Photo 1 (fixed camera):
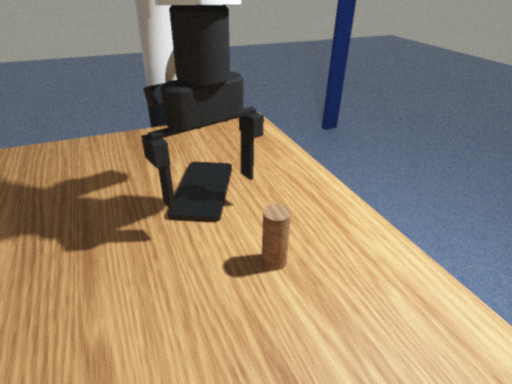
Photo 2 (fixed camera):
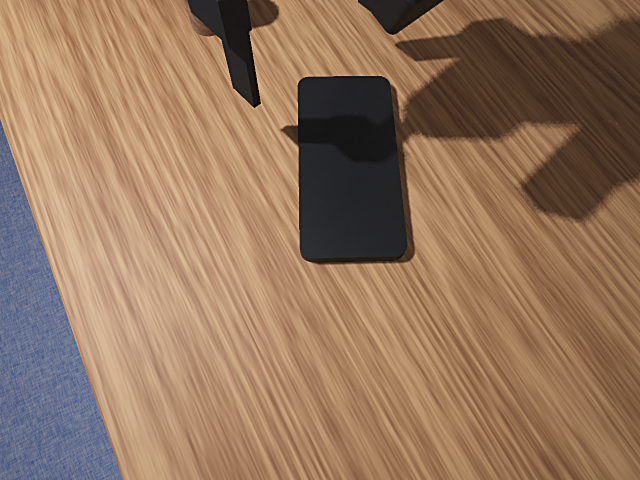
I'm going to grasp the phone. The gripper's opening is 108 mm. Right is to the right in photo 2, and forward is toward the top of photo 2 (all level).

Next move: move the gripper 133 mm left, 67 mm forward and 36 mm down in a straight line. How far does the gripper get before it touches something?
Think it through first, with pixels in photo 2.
Path of the gripper's tip: [312, 51] to [146, 19]
Height above the table: 43 mm to 7 mm
Nothing is in the way.
Answer: All the way
